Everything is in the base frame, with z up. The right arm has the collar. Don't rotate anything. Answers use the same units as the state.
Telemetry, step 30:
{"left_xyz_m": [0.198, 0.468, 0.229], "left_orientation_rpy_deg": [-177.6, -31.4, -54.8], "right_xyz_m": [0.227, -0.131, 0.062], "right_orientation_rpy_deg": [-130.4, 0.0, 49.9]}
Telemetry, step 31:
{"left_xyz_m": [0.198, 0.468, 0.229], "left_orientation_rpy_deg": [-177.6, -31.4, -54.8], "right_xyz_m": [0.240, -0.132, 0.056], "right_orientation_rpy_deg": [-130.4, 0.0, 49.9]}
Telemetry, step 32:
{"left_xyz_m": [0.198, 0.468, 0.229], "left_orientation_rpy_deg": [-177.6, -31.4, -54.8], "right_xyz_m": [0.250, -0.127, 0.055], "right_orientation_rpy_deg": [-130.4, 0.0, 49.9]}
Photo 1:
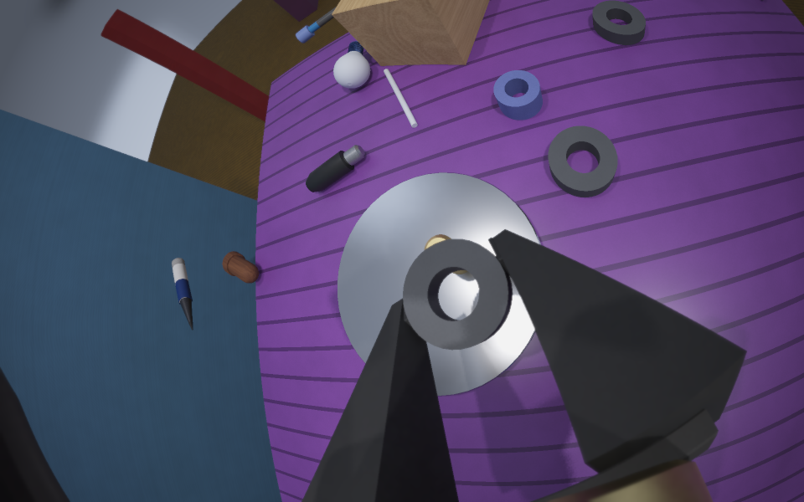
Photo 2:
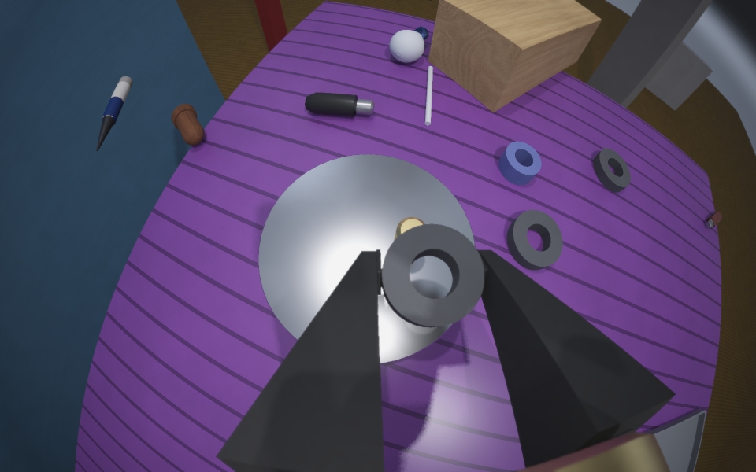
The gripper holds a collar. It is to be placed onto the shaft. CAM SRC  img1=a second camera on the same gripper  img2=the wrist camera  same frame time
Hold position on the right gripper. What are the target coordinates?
[0.250, -0.127, 0.055]
